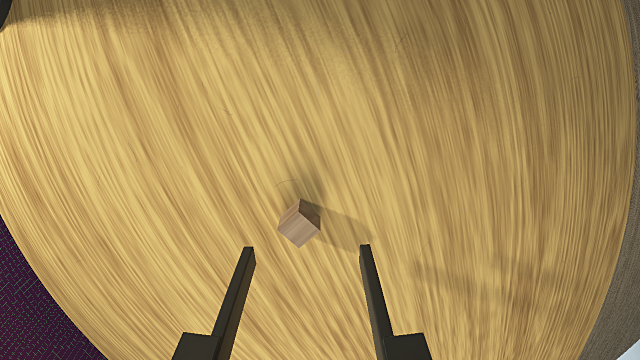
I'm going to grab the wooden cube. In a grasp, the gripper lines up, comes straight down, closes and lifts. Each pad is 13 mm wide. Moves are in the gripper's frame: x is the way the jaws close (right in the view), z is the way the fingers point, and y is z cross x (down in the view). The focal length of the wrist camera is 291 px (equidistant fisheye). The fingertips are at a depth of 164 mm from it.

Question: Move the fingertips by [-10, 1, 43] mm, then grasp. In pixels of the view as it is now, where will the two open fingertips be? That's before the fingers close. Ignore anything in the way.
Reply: [253, 221] and [337, 220]

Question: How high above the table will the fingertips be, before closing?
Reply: 12 mm

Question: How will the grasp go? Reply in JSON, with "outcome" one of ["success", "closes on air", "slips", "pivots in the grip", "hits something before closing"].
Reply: {"outcome": "success"}

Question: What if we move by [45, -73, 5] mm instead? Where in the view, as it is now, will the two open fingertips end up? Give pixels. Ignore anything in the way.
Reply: [328, 125] and [444, 125]

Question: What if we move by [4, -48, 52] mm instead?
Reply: [267, 152] and [357, 149]
